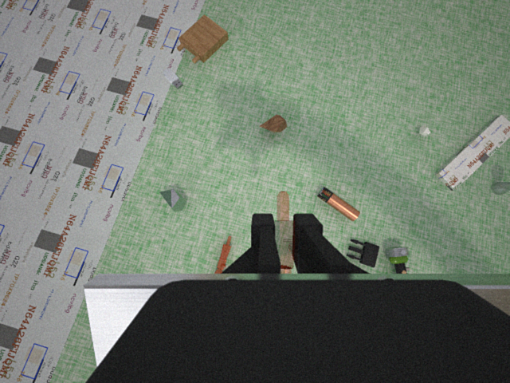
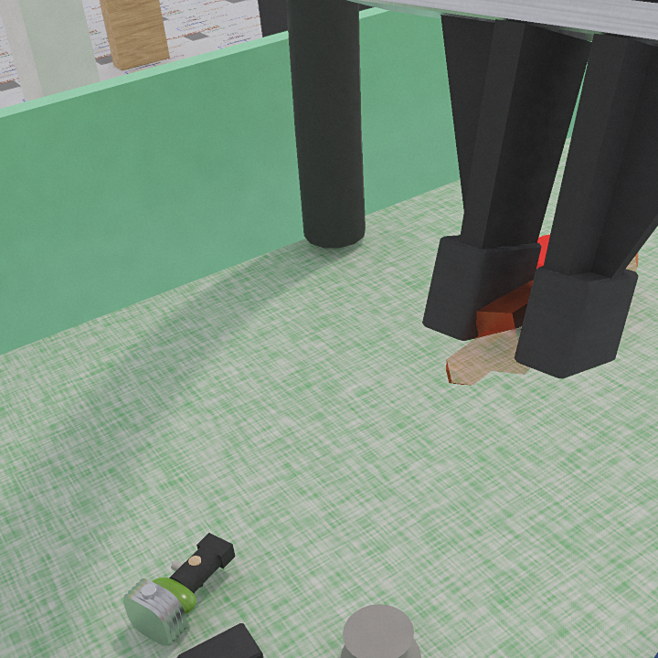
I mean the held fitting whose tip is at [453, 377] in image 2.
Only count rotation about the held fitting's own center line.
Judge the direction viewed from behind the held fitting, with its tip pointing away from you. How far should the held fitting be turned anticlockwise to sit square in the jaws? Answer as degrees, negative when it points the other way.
17
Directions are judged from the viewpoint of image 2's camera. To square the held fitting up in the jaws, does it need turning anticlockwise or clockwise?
Clockwise
